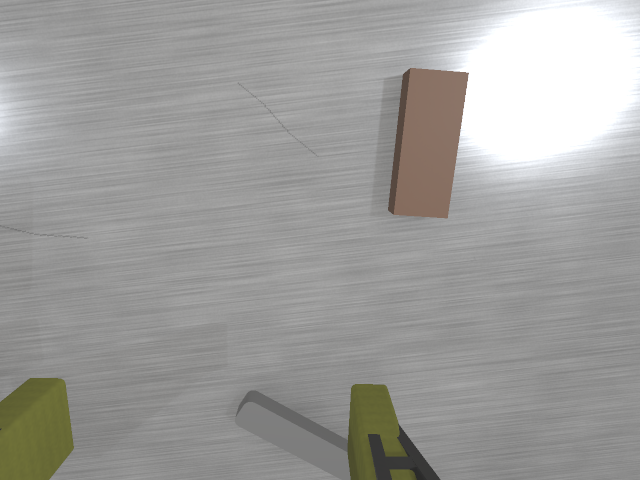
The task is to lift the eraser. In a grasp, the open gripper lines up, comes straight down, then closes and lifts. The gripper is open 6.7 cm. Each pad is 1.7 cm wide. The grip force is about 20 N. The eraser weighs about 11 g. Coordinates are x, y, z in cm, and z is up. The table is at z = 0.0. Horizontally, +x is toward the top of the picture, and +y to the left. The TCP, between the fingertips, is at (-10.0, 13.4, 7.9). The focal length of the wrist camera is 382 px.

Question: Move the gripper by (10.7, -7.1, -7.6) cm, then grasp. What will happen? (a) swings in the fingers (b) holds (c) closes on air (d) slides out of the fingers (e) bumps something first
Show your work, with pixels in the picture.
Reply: Open fingertips: (345, 26) and (521, 34)
Their height above the table: 0.3 cm
Way in: clear.
Between the pads: nothing. They close 0.7 cm to the side of it.
Answer: c
